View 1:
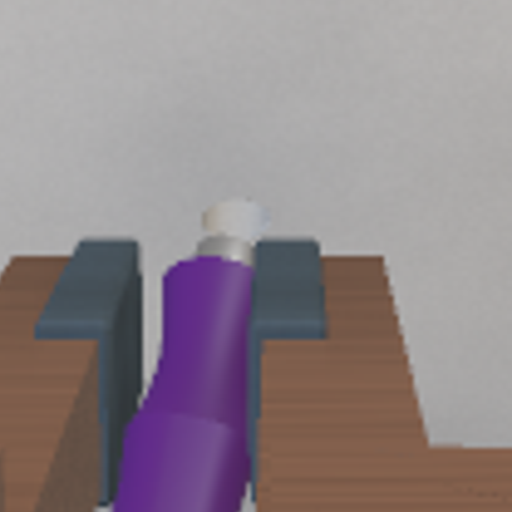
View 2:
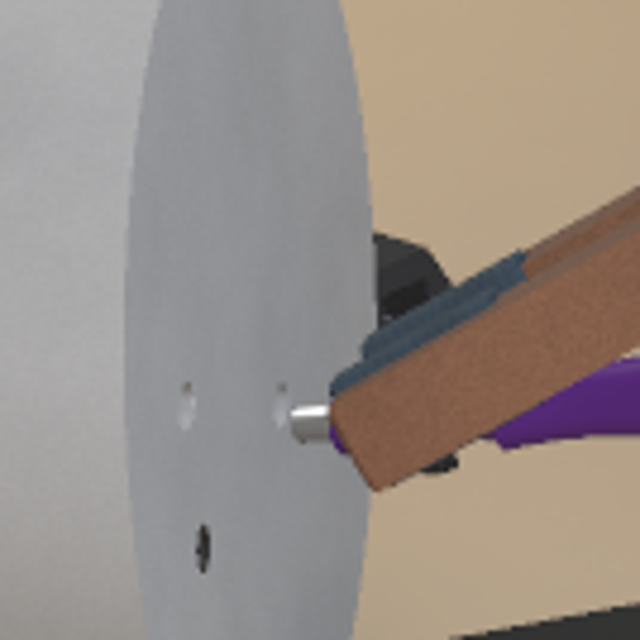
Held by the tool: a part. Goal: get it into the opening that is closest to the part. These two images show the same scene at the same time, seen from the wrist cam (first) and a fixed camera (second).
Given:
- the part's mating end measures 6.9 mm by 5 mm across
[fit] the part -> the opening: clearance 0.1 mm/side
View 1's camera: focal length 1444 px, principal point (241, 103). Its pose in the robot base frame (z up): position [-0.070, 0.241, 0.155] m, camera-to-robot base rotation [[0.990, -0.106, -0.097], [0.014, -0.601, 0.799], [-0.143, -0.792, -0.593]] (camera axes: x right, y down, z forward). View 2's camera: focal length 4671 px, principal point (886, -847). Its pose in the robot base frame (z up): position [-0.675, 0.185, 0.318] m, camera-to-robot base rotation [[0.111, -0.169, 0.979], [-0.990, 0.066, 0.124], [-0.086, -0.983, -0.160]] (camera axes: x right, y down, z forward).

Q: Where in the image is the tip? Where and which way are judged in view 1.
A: (228, 253)

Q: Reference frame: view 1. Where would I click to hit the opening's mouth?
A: (236, 220)

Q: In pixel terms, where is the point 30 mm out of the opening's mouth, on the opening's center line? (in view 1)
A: (230, 441)

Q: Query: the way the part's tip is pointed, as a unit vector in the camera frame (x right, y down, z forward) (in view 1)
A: [0.12, -0.53, 0.84]

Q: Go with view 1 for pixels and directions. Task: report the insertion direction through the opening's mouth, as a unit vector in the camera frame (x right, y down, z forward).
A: [0.01, -0.60, 0.80]

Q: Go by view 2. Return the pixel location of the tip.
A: (300, 424)

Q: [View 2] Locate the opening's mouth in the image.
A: (281, 405)

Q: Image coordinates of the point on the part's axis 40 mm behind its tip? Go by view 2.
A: (577, 401)

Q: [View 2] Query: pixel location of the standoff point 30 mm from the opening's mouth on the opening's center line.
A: (496, 398)

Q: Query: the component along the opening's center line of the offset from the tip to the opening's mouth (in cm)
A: 0.3 cm

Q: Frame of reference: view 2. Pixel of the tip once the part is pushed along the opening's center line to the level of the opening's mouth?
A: (281, 424)

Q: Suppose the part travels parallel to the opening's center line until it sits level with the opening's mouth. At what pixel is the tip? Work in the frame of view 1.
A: (228, 236)

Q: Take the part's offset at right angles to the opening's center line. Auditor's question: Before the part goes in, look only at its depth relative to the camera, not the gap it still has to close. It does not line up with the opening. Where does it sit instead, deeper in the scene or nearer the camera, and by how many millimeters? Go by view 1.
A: Deeper in the scene, 2 mm

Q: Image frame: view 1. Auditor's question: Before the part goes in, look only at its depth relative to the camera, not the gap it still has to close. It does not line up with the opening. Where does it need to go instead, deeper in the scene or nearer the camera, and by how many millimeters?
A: Nearer the camera, 2 mm

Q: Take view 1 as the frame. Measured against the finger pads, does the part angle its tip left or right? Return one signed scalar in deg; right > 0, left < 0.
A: 6

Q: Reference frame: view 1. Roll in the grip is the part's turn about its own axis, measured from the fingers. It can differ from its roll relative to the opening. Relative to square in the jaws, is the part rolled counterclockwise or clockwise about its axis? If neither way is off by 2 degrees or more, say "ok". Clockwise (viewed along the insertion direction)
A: clockwise

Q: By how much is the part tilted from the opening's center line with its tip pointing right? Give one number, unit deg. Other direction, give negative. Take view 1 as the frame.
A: 6

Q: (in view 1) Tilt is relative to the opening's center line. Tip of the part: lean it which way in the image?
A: Left

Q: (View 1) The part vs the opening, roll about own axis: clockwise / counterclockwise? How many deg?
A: clockwise, 18 degrees

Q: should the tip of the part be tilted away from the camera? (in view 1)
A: no

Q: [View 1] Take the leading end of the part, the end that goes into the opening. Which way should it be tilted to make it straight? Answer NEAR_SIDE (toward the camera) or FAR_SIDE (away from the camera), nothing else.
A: NEAR_SIDE

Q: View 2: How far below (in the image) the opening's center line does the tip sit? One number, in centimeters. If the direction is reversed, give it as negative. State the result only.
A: 0.3

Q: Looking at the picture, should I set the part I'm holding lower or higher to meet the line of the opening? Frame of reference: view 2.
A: higher
